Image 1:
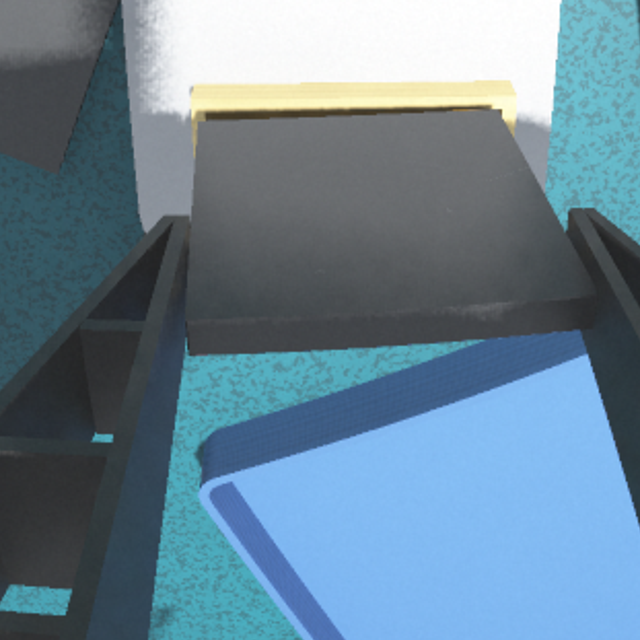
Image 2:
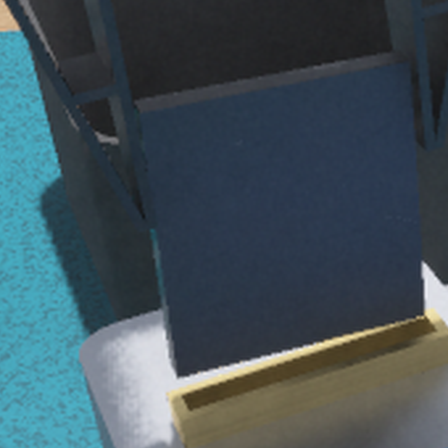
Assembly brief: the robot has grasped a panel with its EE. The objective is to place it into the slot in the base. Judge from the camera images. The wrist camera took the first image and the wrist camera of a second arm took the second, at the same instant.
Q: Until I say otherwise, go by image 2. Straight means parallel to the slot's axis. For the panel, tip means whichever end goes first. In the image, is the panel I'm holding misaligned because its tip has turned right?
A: No

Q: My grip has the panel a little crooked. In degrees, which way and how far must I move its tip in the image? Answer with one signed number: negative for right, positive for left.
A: -3.9°

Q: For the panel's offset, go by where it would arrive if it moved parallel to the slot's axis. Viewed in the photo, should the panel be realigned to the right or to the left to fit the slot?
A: Right

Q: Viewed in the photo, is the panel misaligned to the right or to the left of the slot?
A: Left

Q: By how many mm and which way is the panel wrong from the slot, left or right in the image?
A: 1.2 mm left

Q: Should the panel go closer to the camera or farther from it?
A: Closer

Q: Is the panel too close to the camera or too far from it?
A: Too far
